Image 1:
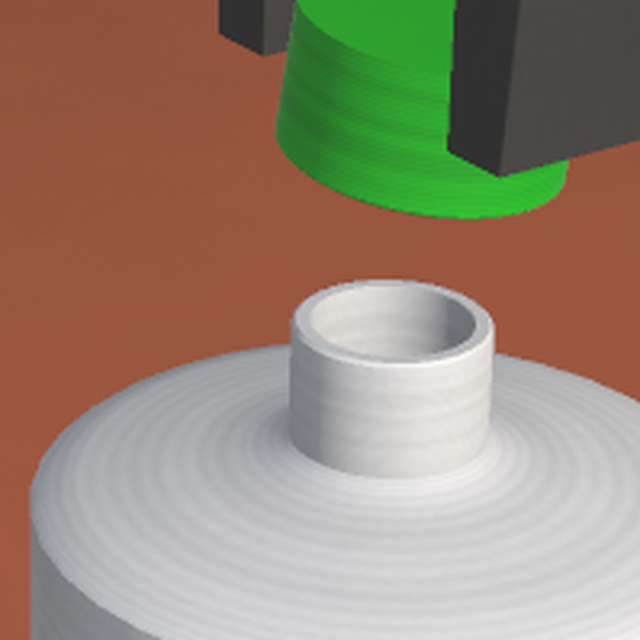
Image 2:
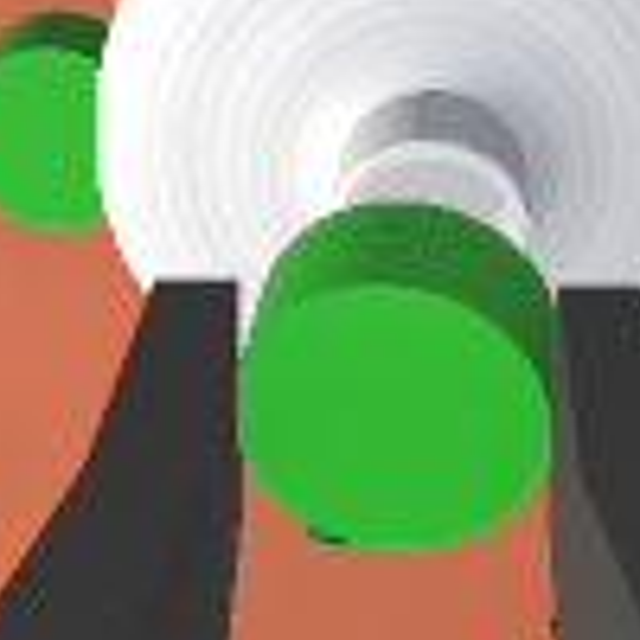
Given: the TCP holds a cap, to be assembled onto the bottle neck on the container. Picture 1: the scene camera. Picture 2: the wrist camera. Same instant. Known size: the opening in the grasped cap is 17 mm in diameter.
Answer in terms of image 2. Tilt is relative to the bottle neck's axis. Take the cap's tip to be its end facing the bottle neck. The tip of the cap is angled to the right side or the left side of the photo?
It is angled to the right side.
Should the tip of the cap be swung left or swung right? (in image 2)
It should be swung left.
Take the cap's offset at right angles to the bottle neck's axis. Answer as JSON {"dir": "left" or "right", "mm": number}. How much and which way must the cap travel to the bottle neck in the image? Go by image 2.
{"dir": "right", "mm": 1.7}
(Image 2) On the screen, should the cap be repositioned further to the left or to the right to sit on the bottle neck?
It should be repositioned further to the right.
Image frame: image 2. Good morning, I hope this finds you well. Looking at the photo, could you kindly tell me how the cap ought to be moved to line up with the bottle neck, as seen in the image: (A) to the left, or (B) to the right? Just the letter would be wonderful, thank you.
B
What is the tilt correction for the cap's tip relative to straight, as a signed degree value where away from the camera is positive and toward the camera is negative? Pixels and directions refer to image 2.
+4°
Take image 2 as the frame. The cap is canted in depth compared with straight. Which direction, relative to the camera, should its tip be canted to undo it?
Away from the camera
